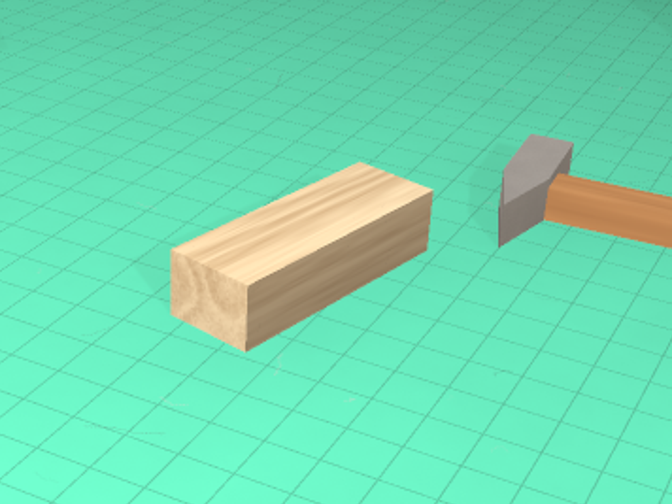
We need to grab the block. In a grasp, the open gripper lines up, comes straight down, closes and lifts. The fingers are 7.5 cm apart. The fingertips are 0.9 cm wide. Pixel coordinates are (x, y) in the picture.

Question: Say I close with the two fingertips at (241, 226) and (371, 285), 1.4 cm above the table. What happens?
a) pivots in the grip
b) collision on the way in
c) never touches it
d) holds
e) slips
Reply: d
